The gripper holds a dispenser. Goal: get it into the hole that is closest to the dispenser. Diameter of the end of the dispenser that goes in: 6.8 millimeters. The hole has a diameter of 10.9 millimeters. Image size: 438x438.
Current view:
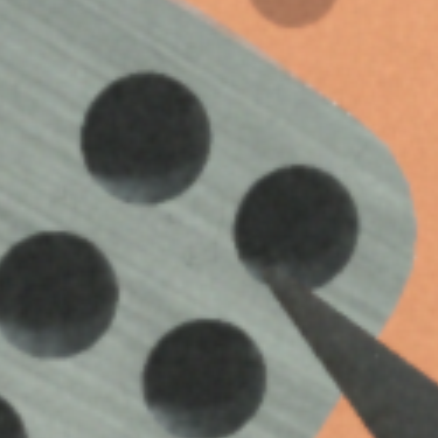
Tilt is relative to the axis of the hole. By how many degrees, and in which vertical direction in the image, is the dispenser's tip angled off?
4.4° up
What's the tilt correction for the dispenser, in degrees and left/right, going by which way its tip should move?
4.4° right
